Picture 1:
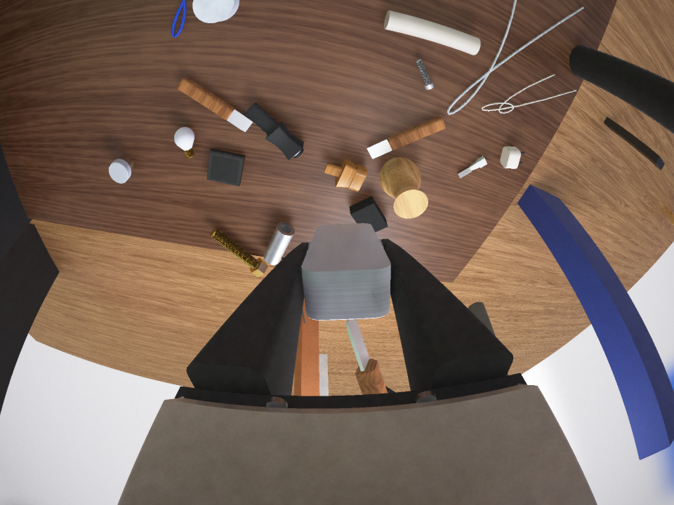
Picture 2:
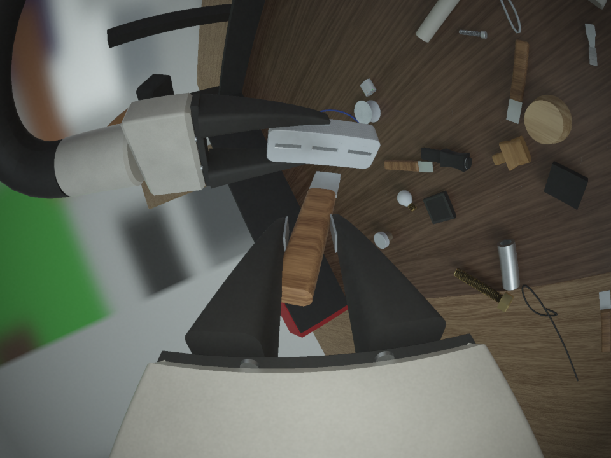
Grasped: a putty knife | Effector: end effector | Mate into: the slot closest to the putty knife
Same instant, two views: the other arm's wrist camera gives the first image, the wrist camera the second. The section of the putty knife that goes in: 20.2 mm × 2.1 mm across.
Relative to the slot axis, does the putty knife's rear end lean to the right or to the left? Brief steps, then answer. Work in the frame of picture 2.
Tip at (328, 173)
50 mm back along its center line: (317, 210)
If it were straight, that would be at (335, 227)
The difference has a component of 15.1 px to the left
At about 1.49 px/mm, that's 15.1 / 1.49 = 10.1 mm
Its rear end leans asin(10.1 / 50) = 12° that way, so its tip points to the right
Answer: left
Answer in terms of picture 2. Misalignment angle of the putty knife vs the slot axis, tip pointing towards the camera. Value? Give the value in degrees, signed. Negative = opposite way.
-21
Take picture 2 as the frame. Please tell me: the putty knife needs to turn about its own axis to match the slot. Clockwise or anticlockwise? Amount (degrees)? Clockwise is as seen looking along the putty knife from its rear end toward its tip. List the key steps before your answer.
Across its tip, its midline runs from (316, 171) to (340, 174)
Matched to the slot, that would run from (316, 169) to (340, 176)
So it's rolled about 11° anticlockwise
Answer: clockwise, 11°
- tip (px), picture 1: (349, 318)
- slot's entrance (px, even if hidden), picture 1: (349, 277)
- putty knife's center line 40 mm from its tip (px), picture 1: (369, 375)
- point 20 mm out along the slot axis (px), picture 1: (350, 308)
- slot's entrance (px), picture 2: (325, 149)
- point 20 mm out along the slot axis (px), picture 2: (327, 166)
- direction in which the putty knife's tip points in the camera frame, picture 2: [0.21, -0.65, 0.73]
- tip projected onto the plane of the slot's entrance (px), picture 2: (325, 149)
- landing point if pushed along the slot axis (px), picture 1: (348, 277)
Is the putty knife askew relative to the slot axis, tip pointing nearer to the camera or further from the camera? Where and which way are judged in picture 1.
further
